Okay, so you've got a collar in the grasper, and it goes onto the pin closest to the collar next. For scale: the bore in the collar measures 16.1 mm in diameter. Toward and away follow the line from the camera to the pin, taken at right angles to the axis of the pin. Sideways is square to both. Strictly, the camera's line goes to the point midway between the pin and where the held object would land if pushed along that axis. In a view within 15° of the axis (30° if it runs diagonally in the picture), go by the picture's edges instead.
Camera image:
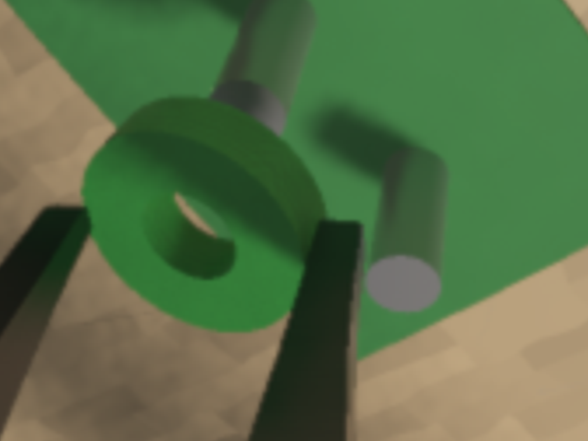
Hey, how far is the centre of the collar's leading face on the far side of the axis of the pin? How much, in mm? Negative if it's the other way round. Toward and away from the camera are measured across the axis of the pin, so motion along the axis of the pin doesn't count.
-0.7

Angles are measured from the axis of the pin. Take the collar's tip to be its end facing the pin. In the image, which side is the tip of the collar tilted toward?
Right

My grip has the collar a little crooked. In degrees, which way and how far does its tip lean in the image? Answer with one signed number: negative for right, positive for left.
-12°

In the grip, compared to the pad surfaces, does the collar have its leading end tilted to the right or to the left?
right

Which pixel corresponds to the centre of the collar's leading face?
(217, 198)

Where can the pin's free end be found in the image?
(245, 114)

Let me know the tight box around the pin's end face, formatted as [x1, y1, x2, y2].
[206, 79, 285, 148]

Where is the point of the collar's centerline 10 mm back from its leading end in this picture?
(189, 235)

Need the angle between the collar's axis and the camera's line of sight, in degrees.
45°

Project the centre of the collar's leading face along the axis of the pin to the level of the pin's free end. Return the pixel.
(249, 112)

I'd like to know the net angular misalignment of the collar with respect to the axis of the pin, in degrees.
13°
